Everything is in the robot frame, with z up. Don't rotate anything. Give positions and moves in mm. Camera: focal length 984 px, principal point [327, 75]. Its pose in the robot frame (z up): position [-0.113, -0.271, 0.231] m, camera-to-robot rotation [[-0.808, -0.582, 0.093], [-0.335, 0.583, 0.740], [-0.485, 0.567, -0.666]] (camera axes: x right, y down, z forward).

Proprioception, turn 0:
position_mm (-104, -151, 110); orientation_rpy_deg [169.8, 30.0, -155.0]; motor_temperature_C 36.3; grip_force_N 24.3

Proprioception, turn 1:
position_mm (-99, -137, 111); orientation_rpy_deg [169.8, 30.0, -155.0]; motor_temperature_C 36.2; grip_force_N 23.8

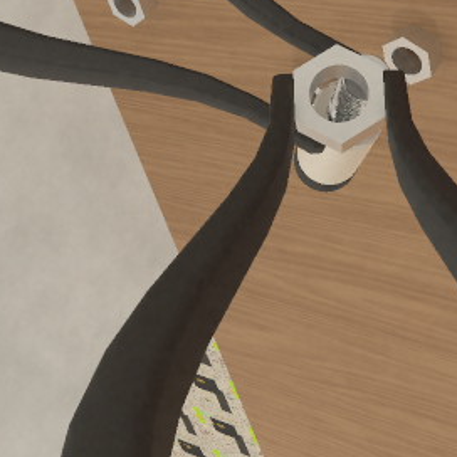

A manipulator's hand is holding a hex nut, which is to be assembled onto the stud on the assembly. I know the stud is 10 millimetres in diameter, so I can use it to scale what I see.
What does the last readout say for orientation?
[169.8, 30.0, -155.0]
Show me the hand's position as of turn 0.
(-104, -151, 110)
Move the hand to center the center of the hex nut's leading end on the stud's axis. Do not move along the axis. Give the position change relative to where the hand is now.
(-1, -3, -8)
